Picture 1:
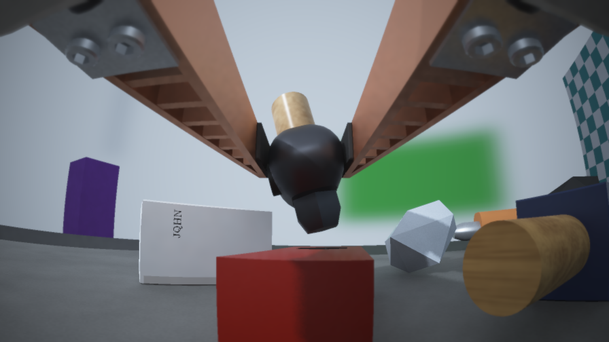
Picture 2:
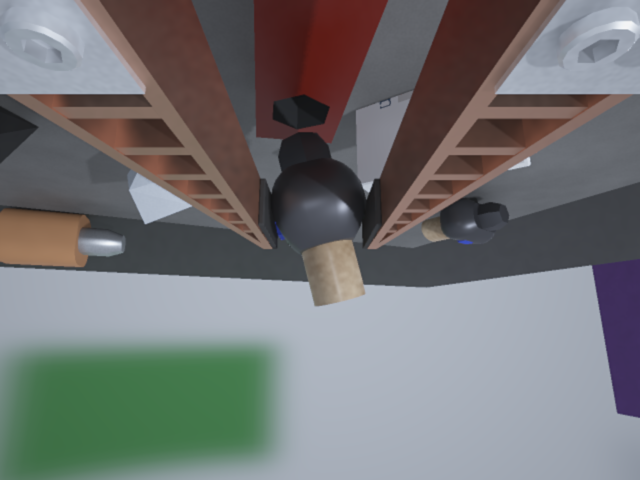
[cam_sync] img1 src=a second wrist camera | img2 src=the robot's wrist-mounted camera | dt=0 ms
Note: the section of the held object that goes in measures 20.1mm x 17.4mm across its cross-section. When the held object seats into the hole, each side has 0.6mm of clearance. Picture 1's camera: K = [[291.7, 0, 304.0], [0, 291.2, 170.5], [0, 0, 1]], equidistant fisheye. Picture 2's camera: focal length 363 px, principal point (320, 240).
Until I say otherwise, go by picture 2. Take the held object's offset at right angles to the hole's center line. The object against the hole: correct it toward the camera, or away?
toward the camera

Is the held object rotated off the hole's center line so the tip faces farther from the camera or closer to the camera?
Closer

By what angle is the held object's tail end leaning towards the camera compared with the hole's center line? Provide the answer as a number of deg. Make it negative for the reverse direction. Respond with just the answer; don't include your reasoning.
-4.8

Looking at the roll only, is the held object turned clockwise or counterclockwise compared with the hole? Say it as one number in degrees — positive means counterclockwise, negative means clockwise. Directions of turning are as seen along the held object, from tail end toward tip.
9.3

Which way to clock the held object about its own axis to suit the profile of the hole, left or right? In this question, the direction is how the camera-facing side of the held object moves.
Right
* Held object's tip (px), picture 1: (322, 229)
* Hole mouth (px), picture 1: (322, 248)
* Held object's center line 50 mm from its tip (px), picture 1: (293, 120)
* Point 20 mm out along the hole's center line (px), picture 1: (322, 196)
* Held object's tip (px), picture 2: (299, 140)
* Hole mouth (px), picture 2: (300, 113)
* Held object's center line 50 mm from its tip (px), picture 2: (334, 279)
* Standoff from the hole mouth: 7.3 mm
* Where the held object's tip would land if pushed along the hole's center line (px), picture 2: (299, 121)
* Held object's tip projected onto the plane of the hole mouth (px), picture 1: (322, 247)

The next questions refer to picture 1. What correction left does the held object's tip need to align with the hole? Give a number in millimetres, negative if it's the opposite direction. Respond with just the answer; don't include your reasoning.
0.1
